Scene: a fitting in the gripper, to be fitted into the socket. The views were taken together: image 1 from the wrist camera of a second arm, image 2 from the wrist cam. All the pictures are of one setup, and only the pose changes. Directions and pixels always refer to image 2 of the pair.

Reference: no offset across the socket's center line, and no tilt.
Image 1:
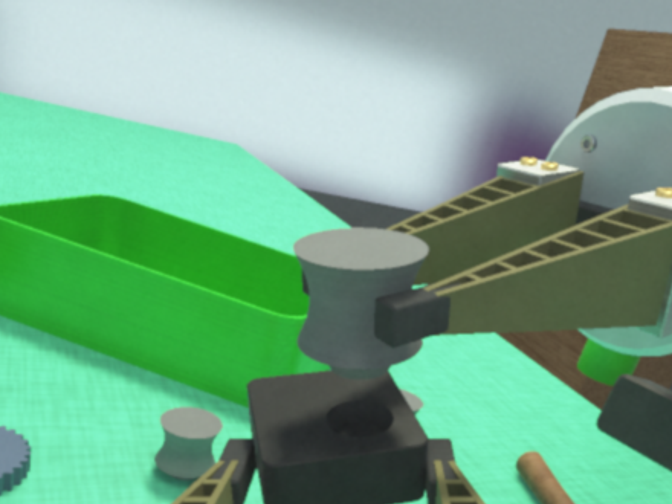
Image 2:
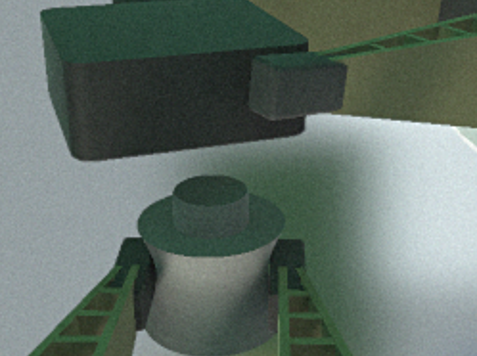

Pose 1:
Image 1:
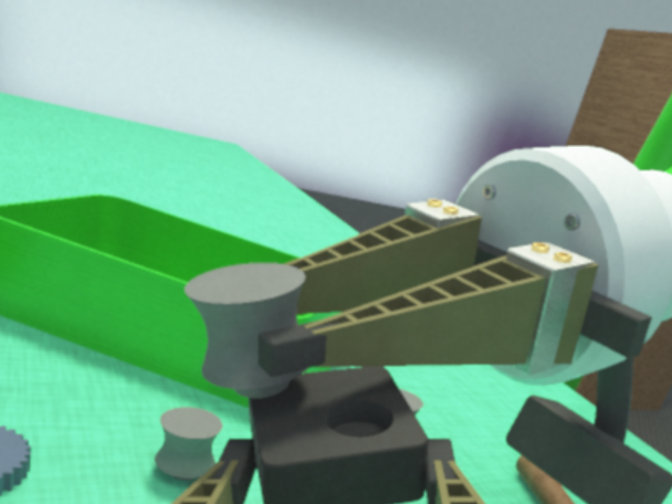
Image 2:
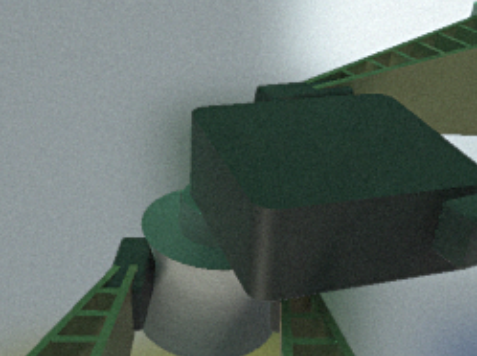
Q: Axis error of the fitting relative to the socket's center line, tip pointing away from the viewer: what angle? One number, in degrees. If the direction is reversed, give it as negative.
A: -3
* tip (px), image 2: [219, 196]
